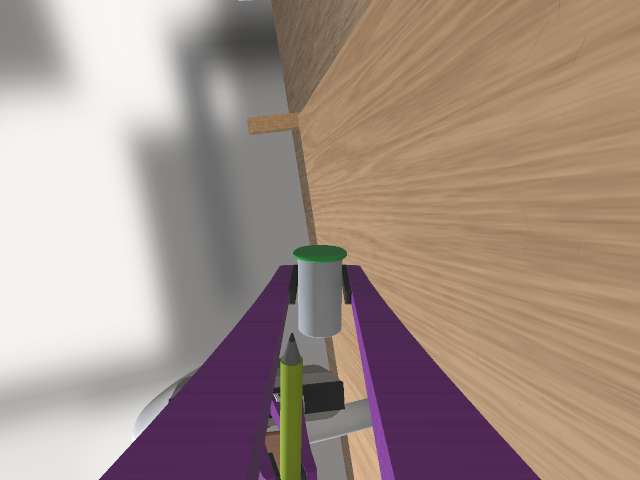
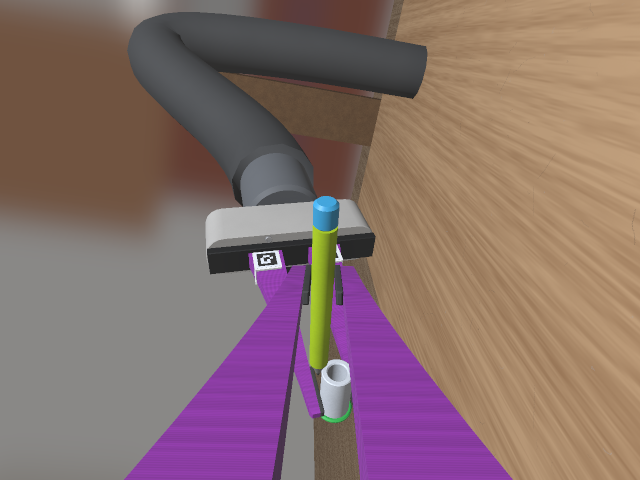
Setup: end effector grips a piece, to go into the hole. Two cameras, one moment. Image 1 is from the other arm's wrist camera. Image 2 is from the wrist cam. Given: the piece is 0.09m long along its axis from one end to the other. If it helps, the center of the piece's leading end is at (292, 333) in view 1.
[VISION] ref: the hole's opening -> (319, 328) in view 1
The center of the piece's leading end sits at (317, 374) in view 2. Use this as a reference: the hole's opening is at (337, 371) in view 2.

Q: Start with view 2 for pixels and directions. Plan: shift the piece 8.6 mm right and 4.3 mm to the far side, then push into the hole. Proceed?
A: Not yet. Tilt the piece's tail end 4° to the far side, pivoting on its leading end. Then make that move, and slide it straight in.
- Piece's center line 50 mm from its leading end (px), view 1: (290, 453)
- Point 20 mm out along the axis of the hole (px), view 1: (319, 382)
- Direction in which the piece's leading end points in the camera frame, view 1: [0.03, -0.96, -0.27]
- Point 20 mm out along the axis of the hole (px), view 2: (341, 341)
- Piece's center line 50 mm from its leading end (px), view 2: (321, 295)
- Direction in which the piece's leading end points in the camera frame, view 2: [-0.03, 0.78, 0.63]
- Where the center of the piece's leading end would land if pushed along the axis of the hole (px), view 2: (317, 377)
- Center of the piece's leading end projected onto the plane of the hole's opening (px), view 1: (291, 327)
